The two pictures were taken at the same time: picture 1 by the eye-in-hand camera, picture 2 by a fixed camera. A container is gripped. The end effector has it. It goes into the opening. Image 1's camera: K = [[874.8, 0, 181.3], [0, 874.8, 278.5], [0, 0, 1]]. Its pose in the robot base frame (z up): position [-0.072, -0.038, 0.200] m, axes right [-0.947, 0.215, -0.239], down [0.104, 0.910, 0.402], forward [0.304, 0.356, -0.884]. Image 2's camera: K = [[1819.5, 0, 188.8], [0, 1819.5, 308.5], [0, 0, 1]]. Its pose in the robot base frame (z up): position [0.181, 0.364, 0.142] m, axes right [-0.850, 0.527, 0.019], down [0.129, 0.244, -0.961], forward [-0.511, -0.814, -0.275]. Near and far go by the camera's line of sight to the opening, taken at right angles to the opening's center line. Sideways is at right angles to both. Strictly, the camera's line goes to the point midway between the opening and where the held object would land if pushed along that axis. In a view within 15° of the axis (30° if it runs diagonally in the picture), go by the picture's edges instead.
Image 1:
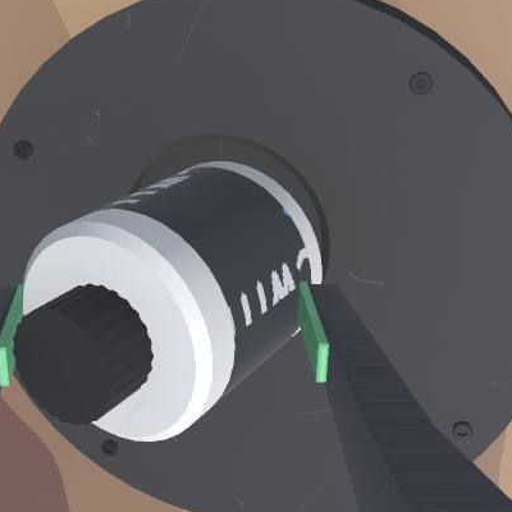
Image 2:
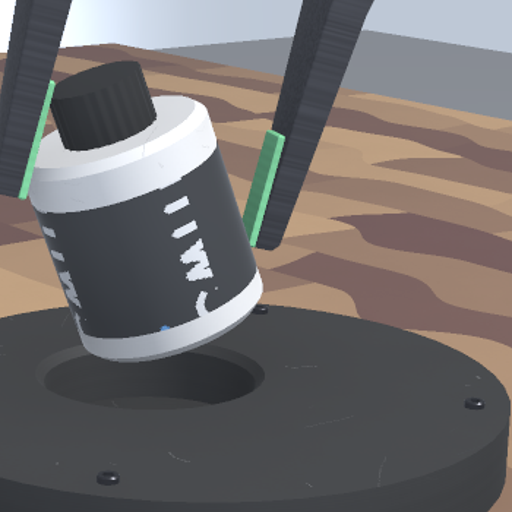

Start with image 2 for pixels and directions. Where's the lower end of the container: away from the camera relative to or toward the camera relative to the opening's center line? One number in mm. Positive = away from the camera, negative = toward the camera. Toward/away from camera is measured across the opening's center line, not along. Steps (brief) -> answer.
Image 2: leading end at (175, 320), opening at (150, 372)
Image 1: leading end at (236, 254), opening at (217, 243)
Let g be the gap along the axis, d the offset away from image 2's camera, and s the offset to the right in image 2
s ≈ 5.4 mm
In image 2 it looks 11.8 mm out along the axis: 0.95 g + 0.31 d = 11.8
In image 1 it looks 0.2 mm out along the axis: 0.42 g - 0.9 d - 0.12 s = 0.2
Solving: g = 11.0 mm, d = 4.2 mm
So: 4.2

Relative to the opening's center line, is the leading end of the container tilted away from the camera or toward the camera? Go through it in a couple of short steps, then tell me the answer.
If it were straight, the container would be seen about 74° from end-on
It's seen about 68° from end-on
Its rear end leans 74 - 68 = 6° toward the camera, so its leading end points away from the camera
So: away

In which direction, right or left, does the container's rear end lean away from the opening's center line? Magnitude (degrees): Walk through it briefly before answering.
Leading end at (175, 320)
50 mm back along its center line: (105, 116)
If it were straight, that would be at (178, 100)
The difference has a component of 73.0 px left
At about 4.61 px/mm, that's 73.0 / 4.61 = 15.8 mm
Its rear end leans asin(15.8 / 50) = 18° that way, so its leading end points right
So: left, 18 degrees

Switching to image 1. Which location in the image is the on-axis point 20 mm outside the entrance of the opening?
(197, 277)

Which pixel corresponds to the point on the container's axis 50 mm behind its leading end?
(92, 347)

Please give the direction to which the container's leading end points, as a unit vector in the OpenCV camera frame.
[0.55, -0.35, 0.76]

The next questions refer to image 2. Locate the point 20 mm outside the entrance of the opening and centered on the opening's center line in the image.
(151, 286)

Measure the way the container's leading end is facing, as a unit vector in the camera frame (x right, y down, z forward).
[0.30, 0.88, 0.37]

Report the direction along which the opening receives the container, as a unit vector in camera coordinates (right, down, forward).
[-0.02, 0.96, 0.28]

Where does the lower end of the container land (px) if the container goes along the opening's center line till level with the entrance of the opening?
(174, 366)

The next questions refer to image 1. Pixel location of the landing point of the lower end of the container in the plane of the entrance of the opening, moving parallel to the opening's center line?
(245, 236)
